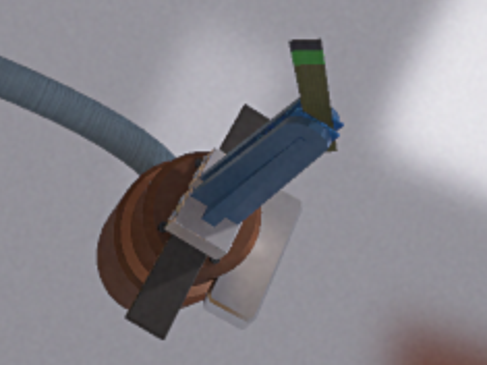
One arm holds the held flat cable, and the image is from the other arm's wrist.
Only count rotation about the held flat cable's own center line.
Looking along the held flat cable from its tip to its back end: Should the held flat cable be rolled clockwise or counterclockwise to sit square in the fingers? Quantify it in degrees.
20 degrees clockwise
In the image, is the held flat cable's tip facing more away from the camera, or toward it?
Toward
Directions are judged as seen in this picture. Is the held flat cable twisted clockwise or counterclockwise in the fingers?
Counterclockwise
